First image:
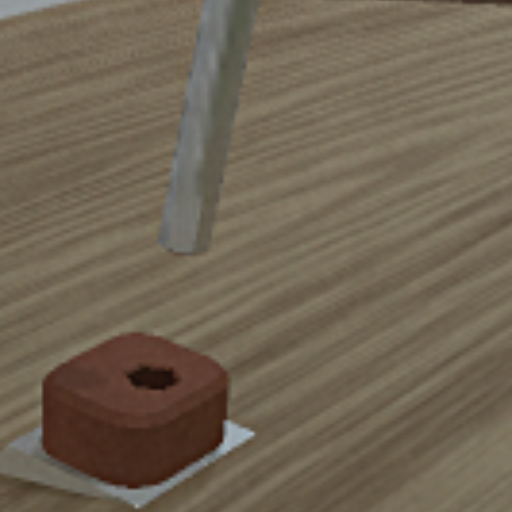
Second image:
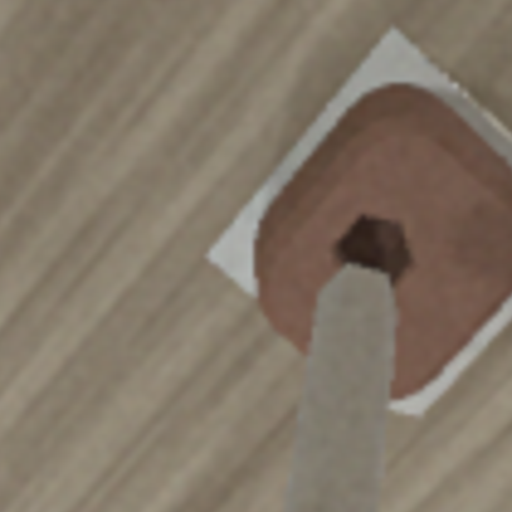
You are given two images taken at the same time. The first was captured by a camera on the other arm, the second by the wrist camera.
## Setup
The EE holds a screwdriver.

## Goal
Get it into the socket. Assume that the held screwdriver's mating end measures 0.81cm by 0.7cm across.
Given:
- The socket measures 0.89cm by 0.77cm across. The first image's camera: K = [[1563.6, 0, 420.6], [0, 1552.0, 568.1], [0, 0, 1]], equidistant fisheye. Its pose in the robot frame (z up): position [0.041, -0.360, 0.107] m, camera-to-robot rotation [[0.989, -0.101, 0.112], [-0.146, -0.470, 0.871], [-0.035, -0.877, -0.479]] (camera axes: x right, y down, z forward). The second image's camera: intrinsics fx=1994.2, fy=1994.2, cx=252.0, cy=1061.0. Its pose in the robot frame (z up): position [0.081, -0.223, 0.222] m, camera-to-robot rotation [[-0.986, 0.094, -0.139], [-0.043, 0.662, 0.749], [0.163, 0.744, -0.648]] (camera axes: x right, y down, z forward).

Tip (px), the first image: (182, 248)
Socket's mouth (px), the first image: (153, 376)
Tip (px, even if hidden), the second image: (358, 299)
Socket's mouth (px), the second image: (373, 255)
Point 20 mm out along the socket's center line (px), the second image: (383, 324)
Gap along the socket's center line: 25 mm
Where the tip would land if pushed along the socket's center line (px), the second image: (348, 214)
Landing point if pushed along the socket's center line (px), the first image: (171, 390)
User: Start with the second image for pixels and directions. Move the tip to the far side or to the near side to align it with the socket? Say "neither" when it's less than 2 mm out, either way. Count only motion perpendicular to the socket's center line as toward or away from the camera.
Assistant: Far side
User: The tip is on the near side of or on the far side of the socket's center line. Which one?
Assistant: Near side
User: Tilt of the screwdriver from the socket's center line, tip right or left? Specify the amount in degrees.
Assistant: Right, 6°
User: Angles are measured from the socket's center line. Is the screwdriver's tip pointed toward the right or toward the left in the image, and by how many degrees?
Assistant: Toward the right, 6°
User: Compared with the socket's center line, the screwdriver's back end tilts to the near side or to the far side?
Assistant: Far side
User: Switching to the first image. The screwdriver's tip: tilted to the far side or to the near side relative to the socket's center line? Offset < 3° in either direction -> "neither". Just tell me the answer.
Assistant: Near side
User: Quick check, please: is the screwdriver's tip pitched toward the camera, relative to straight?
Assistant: Yes
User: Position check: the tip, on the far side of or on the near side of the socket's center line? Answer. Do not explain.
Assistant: Near side
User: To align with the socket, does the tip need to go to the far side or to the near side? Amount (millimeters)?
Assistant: Far side, 4 mm
